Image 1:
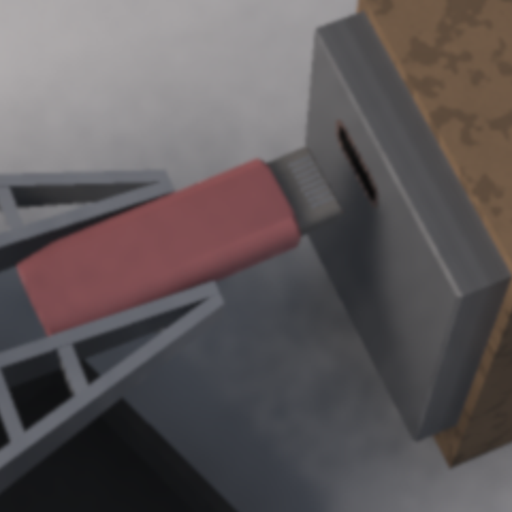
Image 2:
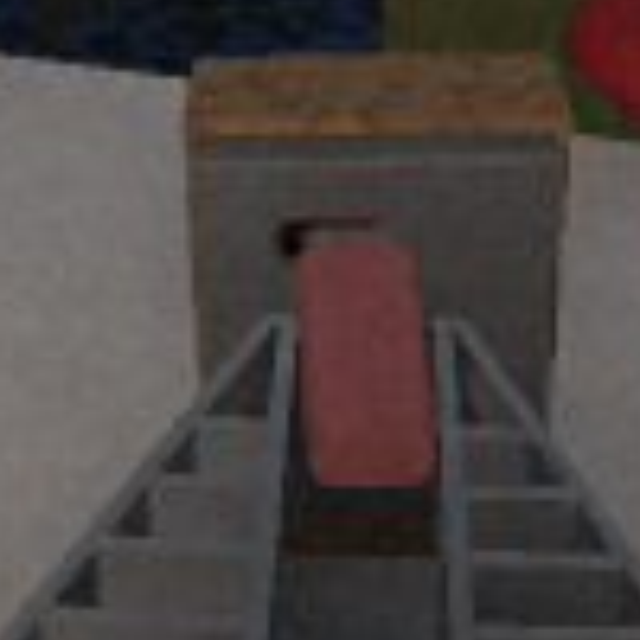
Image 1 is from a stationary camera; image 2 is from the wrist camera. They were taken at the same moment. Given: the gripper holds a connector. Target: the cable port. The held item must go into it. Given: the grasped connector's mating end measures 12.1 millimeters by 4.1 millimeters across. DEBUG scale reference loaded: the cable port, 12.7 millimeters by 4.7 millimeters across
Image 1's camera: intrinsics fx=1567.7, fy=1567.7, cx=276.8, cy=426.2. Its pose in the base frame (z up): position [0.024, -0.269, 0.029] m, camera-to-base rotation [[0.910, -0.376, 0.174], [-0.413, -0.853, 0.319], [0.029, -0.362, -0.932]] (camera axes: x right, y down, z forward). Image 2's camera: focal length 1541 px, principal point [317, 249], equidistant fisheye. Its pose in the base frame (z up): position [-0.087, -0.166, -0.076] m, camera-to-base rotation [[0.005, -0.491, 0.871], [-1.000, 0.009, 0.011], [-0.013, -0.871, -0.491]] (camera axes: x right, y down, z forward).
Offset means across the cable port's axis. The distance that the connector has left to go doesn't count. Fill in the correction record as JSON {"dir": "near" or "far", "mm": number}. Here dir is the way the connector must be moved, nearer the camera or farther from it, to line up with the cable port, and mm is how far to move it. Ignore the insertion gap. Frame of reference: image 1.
{"dir": "far", "mm": 4.7}
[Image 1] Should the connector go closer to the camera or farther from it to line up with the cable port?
Farther
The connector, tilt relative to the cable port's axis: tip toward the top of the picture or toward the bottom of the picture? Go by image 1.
up
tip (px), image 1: [323, 182]
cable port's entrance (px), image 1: [357, 163]
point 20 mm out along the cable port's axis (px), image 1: [235, 210]
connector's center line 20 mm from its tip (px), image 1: [200, 234]
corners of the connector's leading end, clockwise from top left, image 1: [305, 142], [343, 209], [341, 222], [304, 156]
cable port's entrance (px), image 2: [328, 239]
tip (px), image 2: [351, 240]
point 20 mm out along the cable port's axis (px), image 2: [328, 320]
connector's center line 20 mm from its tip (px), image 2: [359, 325]
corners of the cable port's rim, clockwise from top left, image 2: [280, 224], [377, 223], [376, 254], [281, 255]
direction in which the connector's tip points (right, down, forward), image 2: [-0.03, -0.49, 0.87]
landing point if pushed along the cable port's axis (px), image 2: [350, 214]
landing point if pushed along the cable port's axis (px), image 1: [367, 165]
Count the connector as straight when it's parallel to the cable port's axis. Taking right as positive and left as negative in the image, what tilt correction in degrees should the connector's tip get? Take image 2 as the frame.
2°
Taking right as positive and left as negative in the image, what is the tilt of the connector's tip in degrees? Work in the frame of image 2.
-2°
